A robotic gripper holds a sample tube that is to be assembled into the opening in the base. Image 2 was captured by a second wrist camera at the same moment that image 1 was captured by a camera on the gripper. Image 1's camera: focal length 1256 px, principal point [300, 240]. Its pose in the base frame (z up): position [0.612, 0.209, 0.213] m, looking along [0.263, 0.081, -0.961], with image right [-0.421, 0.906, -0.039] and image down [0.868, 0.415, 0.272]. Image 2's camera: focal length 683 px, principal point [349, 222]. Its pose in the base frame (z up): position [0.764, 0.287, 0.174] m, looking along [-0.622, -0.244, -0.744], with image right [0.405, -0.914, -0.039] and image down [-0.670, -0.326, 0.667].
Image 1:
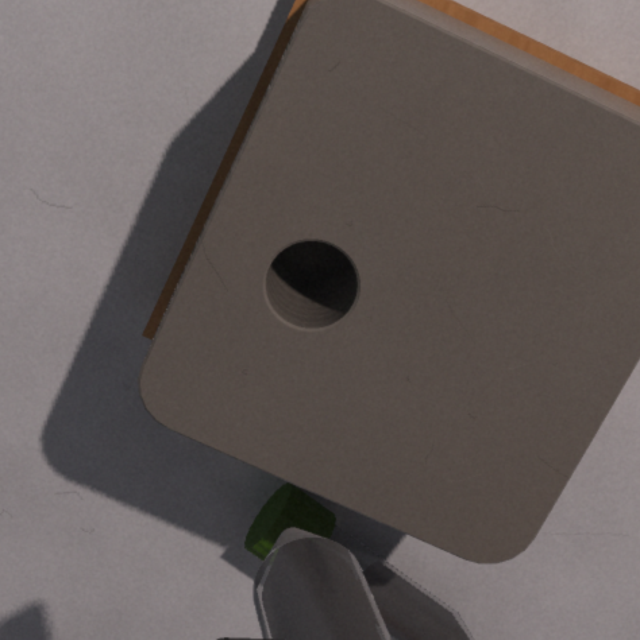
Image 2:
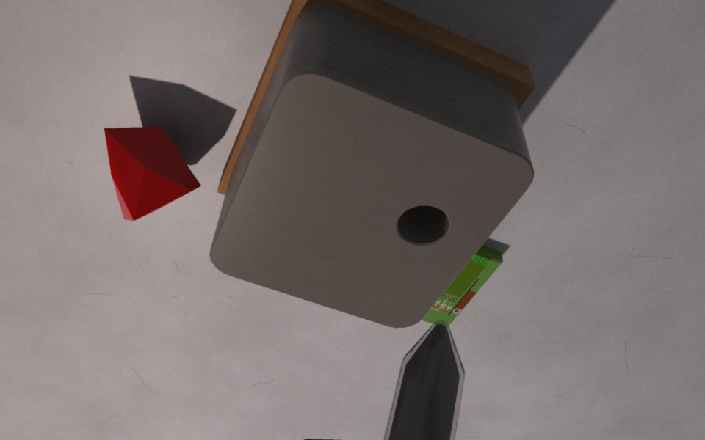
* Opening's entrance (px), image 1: [311, 286]
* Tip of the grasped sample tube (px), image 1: [291, 539]
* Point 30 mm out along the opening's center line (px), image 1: [303, 364]
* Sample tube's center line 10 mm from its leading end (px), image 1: [307, 586]
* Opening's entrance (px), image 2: [423, 226]
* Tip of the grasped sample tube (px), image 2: [441, 325]
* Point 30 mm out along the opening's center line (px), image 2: [429, 317]
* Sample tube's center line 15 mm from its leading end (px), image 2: [428, 391]
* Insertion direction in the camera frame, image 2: [0.04, -0.67, 0.74]
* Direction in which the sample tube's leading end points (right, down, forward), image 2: [0.25, -0.66, 0.71]
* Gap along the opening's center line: 44.5 mm
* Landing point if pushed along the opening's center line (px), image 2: [430, 179]
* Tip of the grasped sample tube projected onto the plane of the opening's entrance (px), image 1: [305, 384]

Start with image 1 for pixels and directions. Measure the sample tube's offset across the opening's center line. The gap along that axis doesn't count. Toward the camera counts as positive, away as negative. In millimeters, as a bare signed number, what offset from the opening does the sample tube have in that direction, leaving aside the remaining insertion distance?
-14.9

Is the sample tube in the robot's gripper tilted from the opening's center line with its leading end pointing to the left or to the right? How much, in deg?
11.8° left

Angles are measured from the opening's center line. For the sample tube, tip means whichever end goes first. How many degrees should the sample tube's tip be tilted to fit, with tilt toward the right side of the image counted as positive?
11.8°

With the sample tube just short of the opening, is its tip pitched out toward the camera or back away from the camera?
Back away from the camera
